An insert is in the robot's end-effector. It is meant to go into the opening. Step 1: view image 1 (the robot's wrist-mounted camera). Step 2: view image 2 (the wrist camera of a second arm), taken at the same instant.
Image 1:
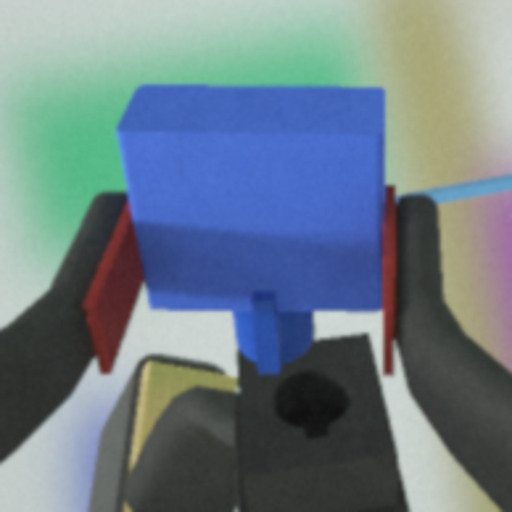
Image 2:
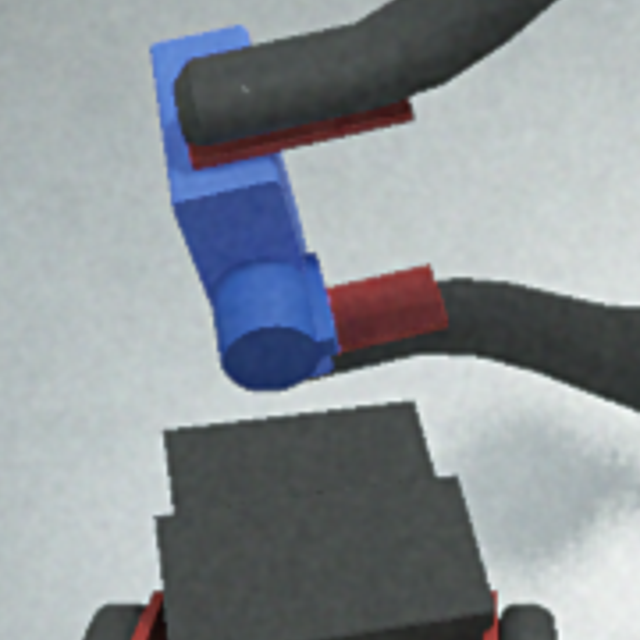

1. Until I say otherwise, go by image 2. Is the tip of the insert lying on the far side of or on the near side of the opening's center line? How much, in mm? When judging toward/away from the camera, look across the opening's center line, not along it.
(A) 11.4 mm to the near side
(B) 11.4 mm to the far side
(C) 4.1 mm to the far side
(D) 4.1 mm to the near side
D

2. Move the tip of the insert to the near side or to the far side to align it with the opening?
Far side

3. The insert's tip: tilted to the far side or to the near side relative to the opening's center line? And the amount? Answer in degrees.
Near side, 0.1°

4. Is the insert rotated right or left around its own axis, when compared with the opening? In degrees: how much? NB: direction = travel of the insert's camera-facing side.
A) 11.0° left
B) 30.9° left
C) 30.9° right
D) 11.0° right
A
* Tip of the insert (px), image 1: (275, 337)
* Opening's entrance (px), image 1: (311, 398)
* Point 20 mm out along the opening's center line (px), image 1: (305, 283)
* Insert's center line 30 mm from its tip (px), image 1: (258, 134)
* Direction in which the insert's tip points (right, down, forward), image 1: [-0.01, 0.84, 0.55]
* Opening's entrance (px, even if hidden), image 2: (294, 479)
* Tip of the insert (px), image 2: (272, 360)
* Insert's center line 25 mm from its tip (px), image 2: (240, 190)
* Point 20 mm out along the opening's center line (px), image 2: (263, 328)
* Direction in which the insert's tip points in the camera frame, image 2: [0.24, 0.81, -0.53]
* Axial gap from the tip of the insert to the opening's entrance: 11.6 mm
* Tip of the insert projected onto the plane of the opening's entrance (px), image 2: (290, 453)
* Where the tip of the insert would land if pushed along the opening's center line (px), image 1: (281, 401)
